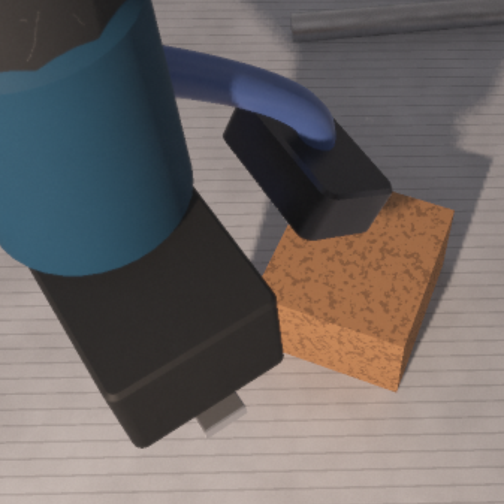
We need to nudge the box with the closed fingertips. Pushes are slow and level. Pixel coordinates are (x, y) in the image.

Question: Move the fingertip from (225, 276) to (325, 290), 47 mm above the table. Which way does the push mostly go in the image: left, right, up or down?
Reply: right

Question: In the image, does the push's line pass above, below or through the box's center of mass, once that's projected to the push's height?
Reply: Below it

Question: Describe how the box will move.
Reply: It slides, and turns counterclockwise by about 20° (seen from above).
